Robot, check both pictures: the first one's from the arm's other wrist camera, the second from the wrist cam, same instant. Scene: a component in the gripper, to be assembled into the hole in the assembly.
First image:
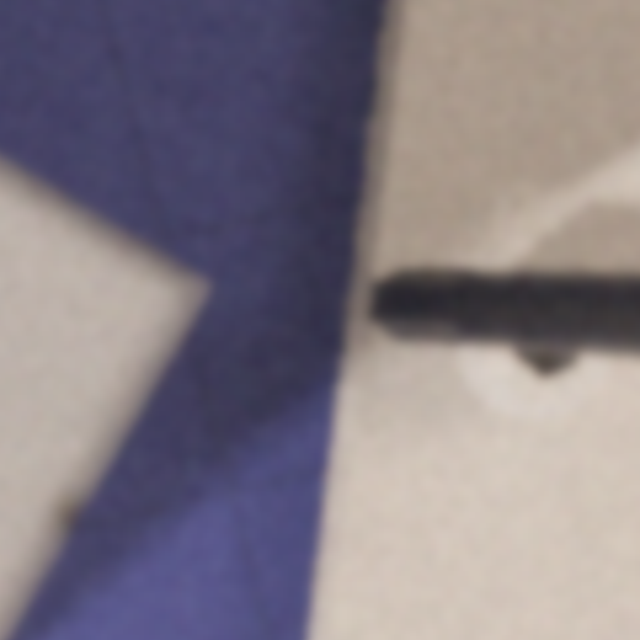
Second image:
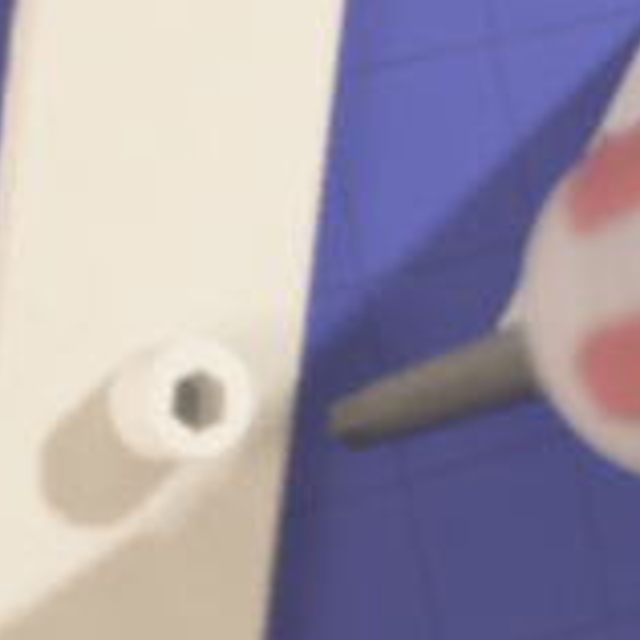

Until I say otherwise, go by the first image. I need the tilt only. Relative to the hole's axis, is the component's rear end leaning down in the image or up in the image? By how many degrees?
5° down

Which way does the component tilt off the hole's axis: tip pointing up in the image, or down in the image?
Up

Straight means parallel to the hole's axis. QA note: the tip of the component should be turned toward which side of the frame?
Right

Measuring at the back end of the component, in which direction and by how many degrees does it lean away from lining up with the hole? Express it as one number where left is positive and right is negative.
-15°

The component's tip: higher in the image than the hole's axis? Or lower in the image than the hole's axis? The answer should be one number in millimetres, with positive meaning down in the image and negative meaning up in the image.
-1.3

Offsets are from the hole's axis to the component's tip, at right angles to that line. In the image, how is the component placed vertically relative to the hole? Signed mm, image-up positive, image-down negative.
+1.3 mm

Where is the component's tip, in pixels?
[398, 304]

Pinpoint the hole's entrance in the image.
[548, 340]

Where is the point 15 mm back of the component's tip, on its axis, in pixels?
[534, 310]

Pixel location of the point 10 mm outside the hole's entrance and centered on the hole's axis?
[589, 326]

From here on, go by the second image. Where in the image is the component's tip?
[355, 422]

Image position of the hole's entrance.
[200, 401]

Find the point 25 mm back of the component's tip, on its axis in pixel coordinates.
[446, 390]

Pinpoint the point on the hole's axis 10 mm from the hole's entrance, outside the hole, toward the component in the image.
[267, 403]

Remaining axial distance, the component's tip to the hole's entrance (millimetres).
4.6 mm

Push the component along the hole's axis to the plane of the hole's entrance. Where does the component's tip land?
[322, 421]

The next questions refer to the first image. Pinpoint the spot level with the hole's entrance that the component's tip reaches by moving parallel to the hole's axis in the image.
[384, 311]

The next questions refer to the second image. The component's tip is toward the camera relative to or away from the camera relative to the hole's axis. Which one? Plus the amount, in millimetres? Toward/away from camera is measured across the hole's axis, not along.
8.5 mm away

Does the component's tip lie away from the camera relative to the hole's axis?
Yes
